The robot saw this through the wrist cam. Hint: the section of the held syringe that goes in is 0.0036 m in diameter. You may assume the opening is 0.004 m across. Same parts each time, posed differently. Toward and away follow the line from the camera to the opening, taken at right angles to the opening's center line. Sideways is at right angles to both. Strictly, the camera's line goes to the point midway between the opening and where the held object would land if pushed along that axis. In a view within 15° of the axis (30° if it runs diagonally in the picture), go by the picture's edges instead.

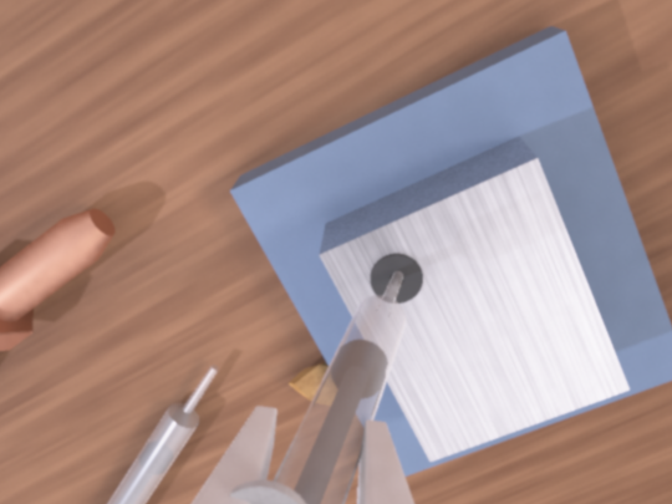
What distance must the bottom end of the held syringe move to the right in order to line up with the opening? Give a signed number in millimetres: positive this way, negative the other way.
-1
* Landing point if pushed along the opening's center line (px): (398, 274)
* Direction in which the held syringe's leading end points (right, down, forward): [0.24, -0.40, 0.88]

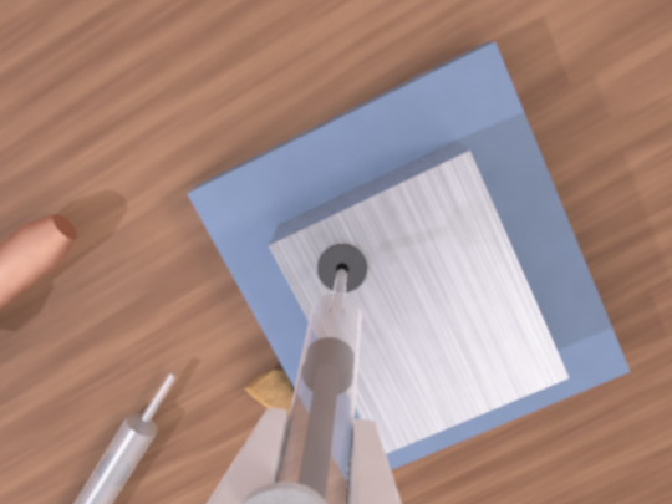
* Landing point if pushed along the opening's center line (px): (342, 263)
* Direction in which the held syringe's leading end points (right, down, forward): [0.06, -0.40, 0.91]

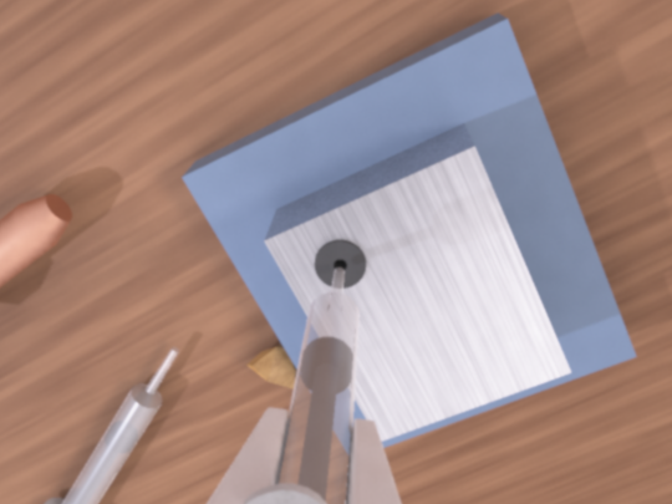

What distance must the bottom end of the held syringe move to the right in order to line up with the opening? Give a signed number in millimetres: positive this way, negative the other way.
0
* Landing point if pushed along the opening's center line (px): (340, 265)
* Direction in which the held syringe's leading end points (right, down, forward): [0.05, -0.41, 0.91]

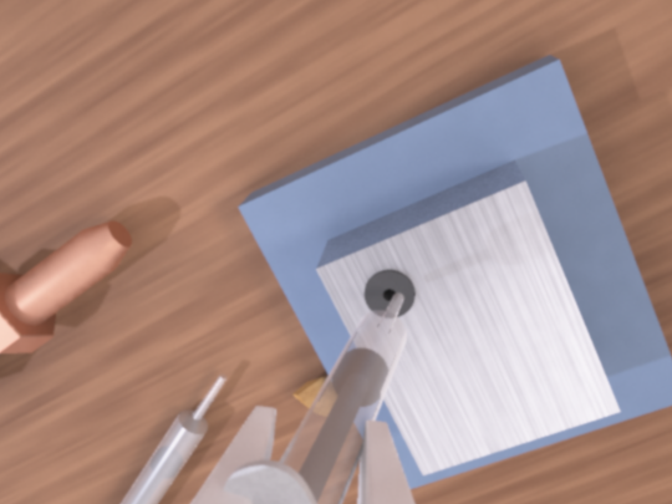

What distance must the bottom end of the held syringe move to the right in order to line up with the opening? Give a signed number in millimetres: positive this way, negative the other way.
-3
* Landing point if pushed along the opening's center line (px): (399, 288)
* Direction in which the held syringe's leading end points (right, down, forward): [0.24, -0.31, 0.92]

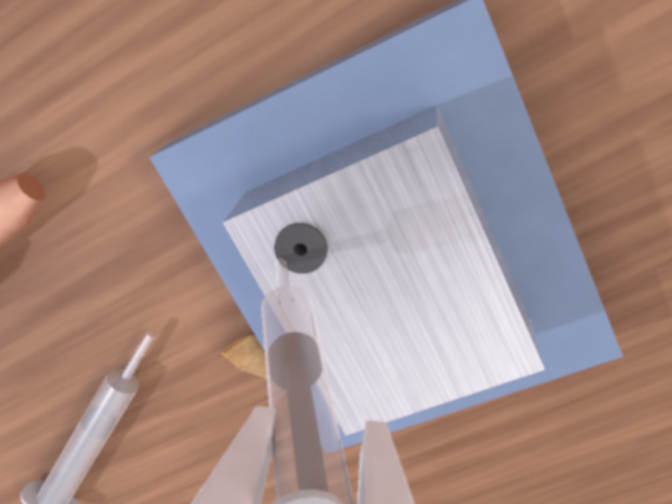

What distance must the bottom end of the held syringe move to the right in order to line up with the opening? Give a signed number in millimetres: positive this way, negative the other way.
3
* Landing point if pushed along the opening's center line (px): (281, 261)
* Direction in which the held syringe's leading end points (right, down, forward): [-0.14, -0.44, 0.89]

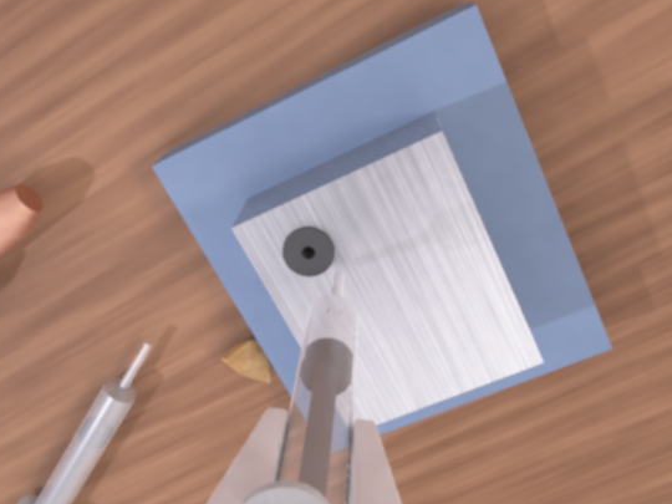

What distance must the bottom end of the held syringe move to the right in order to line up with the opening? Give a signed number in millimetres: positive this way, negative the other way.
-10
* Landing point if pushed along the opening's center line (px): (339, 269)
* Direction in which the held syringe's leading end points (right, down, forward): [0.05, -0.40, 0.92]

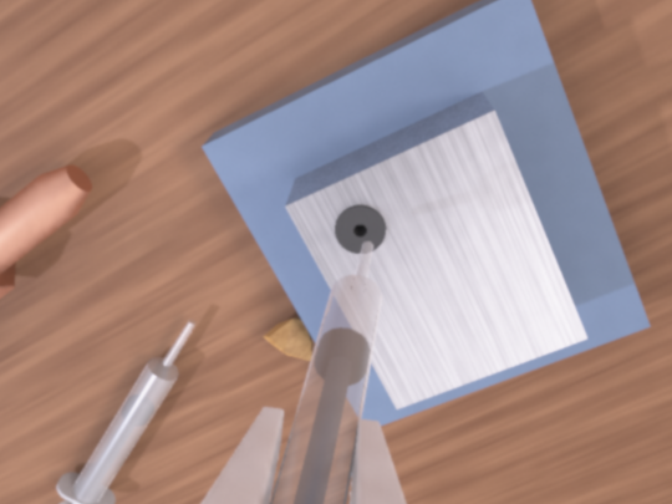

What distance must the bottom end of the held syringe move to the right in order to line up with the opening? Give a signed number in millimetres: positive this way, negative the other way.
-2
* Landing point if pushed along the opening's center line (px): (368, 229)
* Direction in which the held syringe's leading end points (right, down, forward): [0.14, -0.52, 0.84]
